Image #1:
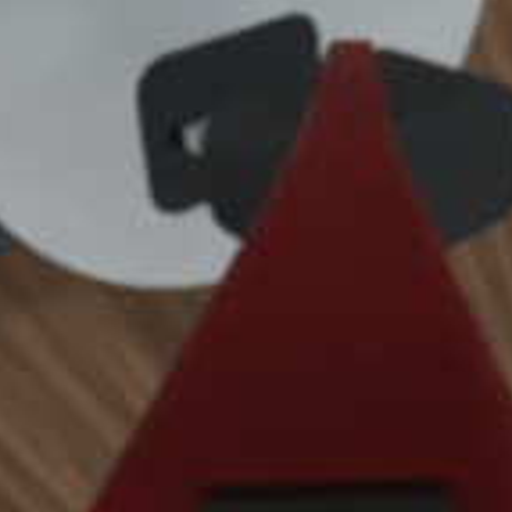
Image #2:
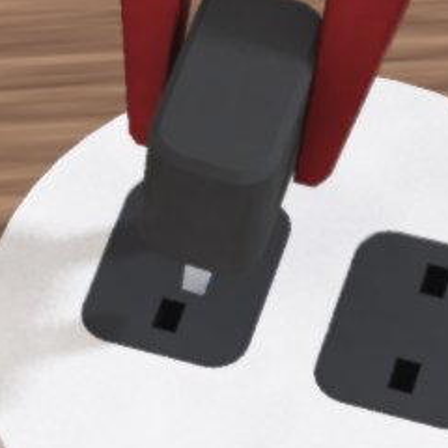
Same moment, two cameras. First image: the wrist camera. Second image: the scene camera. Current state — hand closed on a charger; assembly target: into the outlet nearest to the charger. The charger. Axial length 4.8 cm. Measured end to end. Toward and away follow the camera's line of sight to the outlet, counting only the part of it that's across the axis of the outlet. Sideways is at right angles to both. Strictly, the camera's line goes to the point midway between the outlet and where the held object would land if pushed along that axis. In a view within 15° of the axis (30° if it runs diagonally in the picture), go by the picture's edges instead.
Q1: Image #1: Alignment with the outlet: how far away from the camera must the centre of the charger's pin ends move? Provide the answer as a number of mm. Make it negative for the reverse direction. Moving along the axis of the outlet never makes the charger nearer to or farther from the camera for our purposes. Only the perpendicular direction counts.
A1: 5.2
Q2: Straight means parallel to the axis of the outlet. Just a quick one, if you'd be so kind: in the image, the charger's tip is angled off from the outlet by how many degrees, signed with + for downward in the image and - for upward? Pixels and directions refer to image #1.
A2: +4°
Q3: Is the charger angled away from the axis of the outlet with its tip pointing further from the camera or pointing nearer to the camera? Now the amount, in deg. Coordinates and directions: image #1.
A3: 4° further
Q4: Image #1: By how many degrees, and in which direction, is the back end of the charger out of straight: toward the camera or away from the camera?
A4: 4°, toward the camera
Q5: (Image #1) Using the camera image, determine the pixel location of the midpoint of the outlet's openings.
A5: (237, 113)
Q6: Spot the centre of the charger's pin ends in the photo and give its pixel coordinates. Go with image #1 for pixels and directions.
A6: (252, 111)
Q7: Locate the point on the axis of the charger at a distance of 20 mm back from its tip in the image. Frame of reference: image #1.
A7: (318, 141)
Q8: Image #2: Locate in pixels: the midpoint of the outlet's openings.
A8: (186, 268)
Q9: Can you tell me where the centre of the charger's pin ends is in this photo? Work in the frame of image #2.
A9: (215, 233)
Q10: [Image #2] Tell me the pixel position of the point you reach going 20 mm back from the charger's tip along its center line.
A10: (225, 170)
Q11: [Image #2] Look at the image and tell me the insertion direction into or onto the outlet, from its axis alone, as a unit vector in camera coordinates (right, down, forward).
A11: [0.08, 0.65, 0.75]
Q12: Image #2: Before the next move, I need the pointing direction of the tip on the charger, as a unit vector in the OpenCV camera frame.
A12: [-0.02, 0.63, 0.78]
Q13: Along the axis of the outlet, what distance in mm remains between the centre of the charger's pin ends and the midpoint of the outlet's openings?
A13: 9.7 mm
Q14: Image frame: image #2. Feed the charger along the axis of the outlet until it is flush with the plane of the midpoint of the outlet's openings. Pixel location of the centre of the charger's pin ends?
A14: (215, 264)
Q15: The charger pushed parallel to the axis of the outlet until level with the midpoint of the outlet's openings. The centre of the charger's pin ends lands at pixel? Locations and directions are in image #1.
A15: (223, 94)
